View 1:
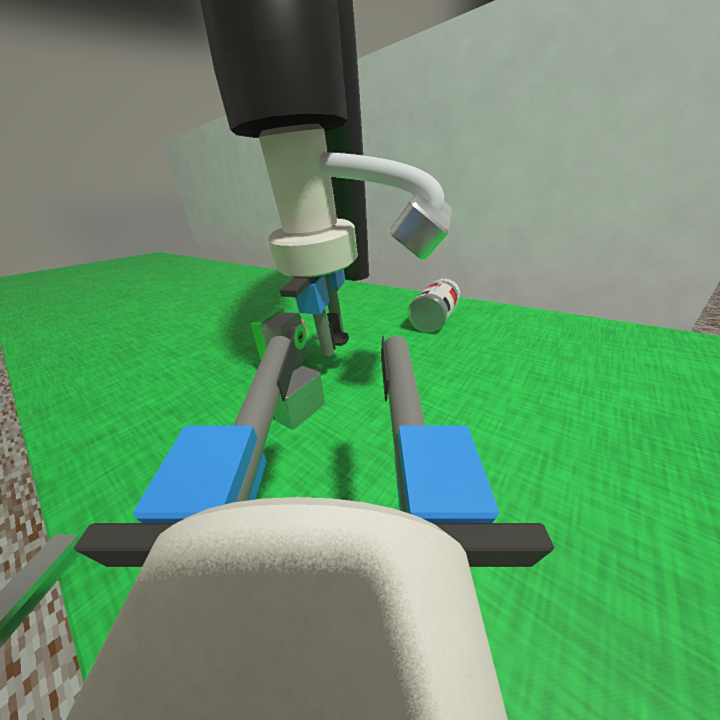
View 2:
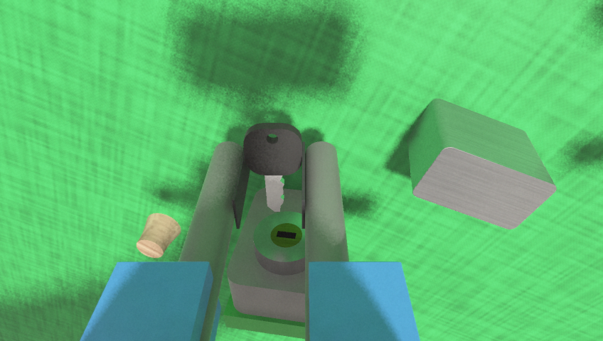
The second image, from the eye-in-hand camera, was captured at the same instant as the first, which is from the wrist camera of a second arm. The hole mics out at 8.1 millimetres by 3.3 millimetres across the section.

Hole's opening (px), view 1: (300, 336)
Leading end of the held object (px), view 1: (314, 336)
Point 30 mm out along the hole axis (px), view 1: (325, 338)
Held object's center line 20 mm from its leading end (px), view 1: (330, 338)
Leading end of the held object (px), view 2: (277, 209)
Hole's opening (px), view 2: (286, 234)
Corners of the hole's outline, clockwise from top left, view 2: (277, 230), (296, 233), (295, 239), (276, 236)
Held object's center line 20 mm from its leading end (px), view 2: (274, 170)
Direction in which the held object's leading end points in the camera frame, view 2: [0.00, 0.78, 0.63]
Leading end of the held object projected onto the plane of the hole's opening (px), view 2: (279, 233)
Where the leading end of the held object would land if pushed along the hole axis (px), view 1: (302, 335)
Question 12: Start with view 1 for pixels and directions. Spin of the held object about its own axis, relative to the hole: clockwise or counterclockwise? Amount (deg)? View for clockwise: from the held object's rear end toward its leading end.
9° counterclockwise
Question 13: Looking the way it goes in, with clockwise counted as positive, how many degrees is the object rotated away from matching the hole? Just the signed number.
-9
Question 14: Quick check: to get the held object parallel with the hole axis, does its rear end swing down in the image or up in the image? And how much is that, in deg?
0°
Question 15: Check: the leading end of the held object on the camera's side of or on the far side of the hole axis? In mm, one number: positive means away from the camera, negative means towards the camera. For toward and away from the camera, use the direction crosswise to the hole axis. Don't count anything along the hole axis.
2.9
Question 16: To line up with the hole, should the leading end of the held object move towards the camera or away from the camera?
Towards
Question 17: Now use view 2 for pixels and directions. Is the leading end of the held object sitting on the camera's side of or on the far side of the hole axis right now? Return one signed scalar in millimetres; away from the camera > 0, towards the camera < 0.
0.9
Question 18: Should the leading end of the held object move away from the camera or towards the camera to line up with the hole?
Towards
